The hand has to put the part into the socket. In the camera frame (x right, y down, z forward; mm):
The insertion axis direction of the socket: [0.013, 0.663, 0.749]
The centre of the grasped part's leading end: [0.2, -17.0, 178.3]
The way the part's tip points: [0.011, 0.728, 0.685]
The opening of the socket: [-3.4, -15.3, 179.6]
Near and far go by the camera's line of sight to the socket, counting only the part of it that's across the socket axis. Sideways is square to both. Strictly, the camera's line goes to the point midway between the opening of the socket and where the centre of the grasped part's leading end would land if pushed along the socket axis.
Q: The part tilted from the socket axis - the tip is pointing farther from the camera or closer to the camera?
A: Closer

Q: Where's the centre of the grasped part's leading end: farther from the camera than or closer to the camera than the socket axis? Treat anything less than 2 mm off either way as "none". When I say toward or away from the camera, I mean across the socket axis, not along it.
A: none

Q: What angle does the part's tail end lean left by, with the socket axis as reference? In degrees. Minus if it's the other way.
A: 0

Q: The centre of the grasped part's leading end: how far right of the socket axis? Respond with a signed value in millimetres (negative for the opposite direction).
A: 3.6
